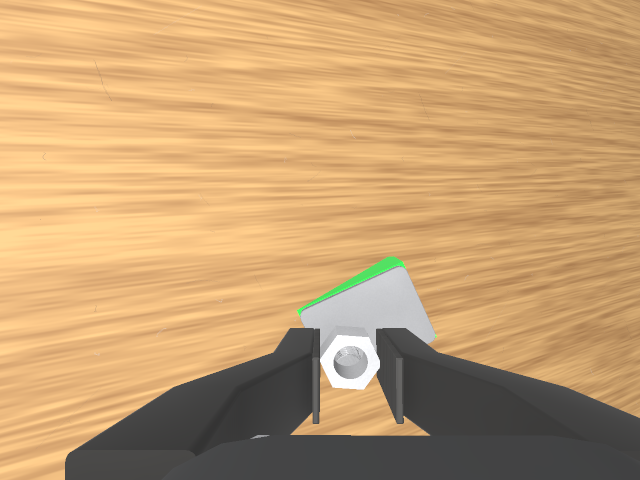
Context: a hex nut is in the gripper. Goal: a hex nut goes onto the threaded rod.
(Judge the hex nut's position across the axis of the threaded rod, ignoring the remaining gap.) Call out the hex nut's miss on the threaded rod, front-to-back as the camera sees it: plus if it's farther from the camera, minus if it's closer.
-8 mm

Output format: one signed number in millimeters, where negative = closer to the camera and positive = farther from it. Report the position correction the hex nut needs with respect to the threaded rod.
8

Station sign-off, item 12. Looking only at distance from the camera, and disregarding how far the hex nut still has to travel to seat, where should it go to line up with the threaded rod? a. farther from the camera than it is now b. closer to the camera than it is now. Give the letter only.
a
